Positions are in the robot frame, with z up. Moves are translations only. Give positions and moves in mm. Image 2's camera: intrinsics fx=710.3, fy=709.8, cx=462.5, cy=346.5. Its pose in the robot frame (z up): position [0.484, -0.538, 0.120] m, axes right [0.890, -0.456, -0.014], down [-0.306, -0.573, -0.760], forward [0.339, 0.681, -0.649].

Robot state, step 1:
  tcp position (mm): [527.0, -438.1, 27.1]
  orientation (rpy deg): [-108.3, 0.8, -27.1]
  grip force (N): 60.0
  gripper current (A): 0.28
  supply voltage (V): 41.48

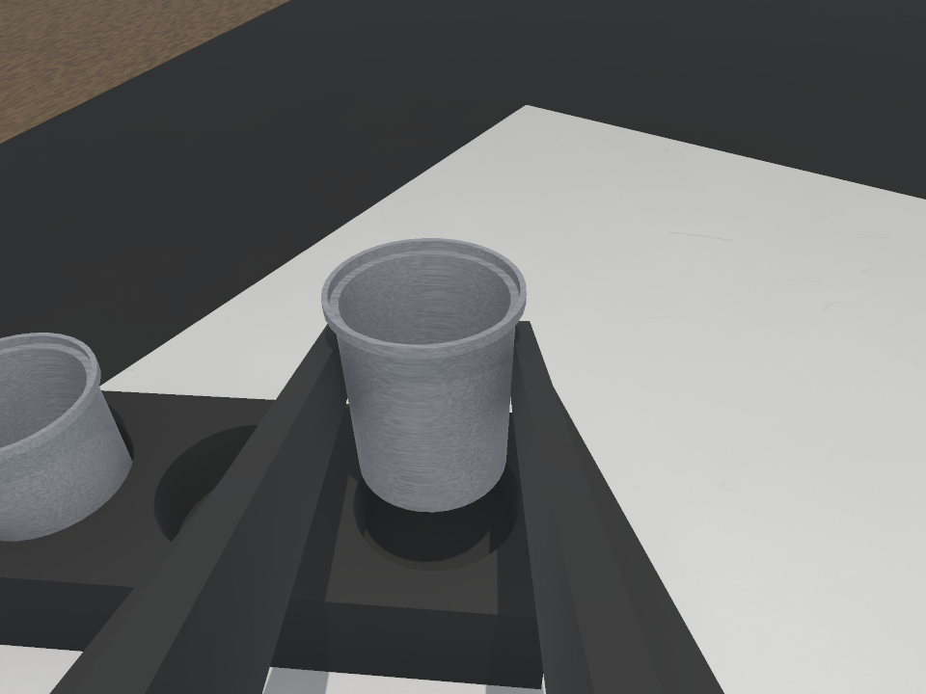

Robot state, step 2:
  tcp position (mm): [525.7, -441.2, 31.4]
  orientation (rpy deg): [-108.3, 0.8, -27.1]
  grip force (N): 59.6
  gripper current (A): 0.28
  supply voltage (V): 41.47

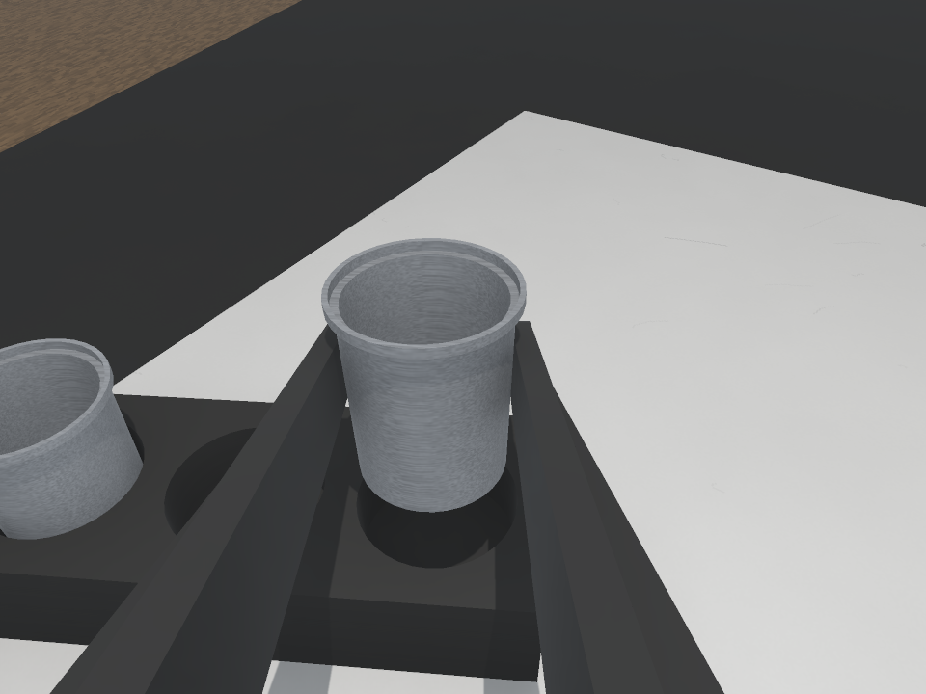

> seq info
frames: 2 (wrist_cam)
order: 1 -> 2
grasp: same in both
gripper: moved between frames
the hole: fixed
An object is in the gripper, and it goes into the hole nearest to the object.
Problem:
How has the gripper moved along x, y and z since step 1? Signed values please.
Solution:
[-1.3, -3.1, 4.3]
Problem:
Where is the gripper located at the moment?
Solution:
[525.7, -441.2, 31.4]
